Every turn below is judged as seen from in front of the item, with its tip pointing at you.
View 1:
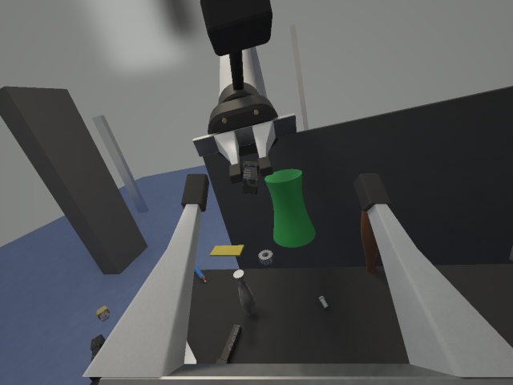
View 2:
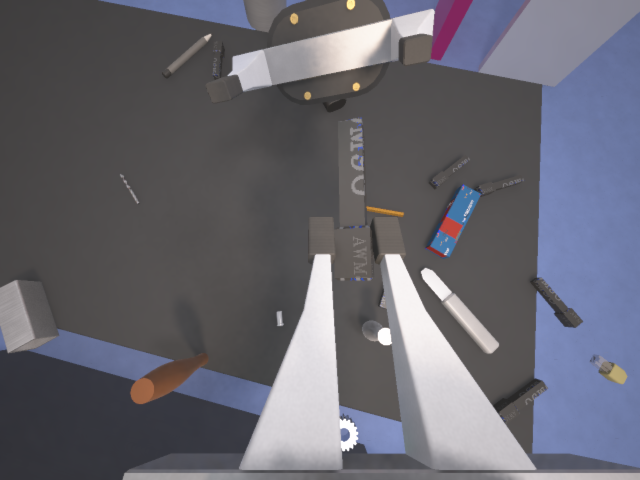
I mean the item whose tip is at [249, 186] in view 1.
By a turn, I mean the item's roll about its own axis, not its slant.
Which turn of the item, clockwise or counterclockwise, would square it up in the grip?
counterclockwise
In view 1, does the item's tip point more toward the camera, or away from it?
toward
